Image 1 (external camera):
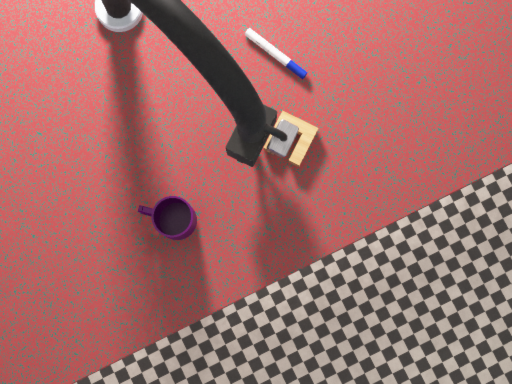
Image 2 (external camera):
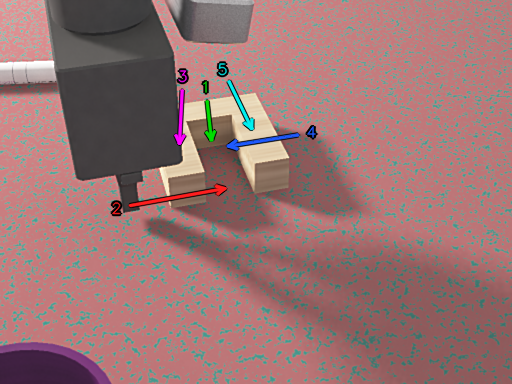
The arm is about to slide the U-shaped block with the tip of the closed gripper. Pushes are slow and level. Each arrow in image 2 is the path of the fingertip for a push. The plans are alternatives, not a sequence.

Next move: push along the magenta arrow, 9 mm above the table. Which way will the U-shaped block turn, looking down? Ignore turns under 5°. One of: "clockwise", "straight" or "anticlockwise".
anticlockwise

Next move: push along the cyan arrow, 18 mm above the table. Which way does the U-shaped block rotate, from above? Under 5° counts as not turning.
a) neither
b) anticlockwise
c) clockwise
c
